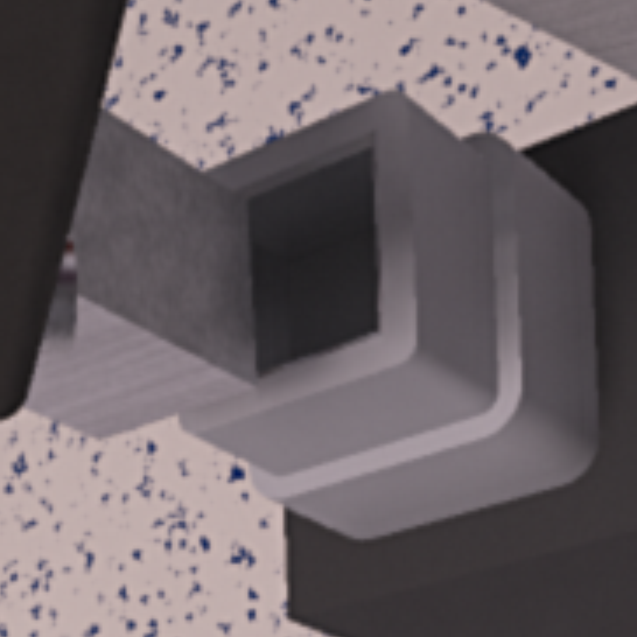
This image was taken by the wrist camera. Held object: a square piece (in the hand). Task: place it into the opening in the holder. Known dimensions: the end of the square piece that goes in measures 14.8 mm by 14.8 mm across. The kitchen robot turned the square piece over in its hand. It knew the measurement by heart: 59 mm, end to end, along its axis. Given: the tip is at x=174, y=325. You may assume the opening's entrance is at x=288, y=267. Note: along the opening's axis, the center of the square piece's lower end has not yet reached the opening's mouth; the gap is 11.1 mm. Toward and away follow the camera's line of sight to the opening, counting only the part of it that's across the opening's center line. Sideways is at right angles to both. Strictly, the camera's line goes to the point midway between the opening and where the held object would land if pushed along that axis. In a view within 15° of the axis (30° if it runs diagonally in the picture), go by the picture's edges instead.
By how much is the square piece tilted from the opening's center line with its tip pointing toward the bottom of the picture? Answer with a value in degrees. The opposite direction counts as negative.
0
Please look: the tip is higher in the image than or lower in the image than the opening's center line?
lower
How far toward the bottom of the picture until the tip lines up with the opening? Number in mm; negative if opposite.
-8.1
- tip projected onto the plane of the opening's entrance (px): x=246, y=365
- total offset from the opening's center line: 8.2 mm
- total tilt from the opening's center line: 3°
